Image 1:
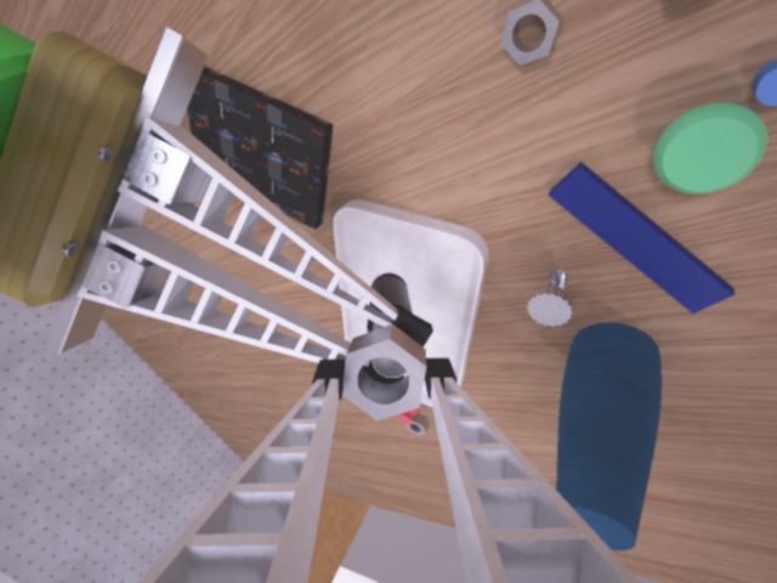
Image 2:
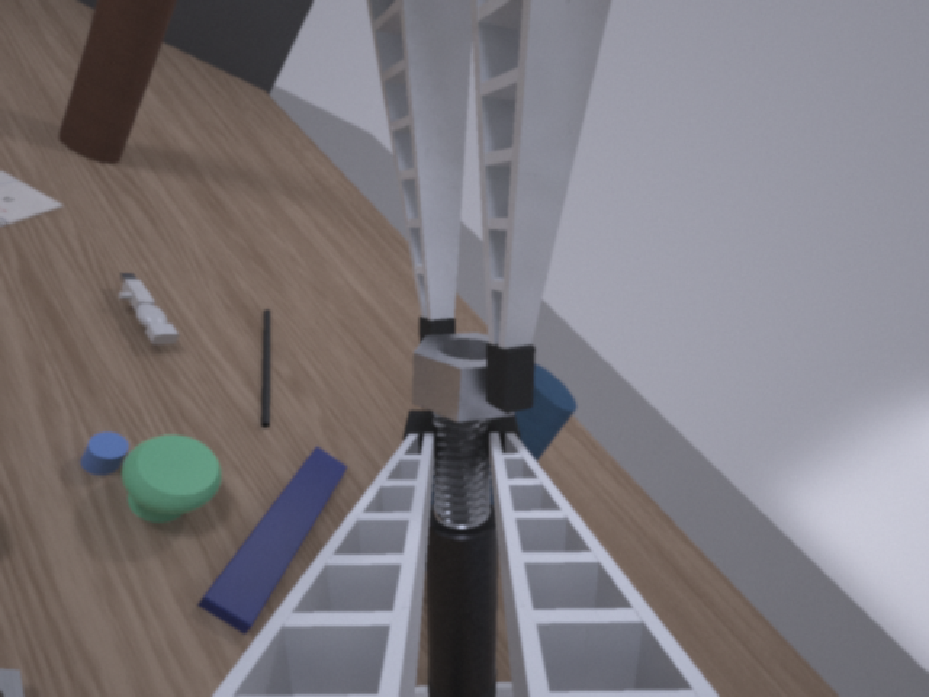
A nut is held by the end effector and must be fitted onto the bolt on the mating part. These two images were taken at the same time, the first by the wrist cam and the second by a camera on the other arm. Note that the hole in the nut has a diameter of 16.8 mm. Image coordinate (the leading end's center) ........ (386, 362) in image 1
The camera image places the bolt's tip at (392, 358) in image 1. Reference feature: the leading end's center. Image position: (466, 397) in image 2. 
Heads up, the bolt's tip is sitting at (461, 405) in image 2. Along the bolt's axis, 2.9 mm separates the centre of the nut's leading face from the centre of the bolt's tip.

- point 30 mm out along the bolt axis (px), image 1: (395, 402)
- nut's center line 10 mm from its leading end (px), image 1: (384, 375)
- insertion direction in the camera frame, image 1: [-0.01, -0.26, 0.97]

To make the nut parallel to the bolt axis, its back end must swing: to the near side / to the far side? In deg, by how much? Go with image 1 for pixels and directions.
near side, 1°
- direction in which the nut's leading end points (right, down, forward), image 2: [-0.06, 0.95, 0.32]

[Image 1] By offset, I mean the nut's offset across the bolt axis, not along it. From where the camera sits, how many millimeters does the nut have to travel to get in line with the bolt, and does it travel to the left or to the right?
2.3 mm, to the right
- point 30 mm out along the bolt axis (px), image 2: (461, 293)
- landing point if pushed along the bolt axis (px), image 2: (466, 408)
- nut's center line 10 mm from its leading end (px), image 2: (469, 361)

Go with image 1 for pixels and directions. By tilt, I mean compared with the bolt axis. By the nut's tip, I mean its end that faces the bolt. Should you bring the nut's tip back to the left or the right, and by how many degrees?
The left, 5°

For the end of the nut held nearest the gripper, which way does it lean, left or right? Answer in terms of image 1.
left
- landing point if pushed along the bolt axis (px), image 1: (386, 359)
